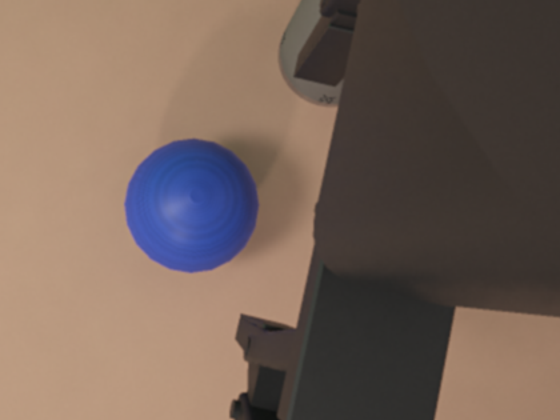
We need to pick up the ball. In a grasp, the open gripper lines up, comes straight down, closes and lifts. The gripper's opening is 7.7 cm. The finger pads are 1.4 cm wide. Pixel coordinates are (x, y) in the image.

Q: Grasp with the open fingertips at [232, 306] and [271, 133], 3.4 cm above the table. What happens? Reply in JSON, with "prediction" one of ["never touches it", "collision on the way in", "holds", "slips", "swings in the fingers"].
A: {"prediction": "slips"}
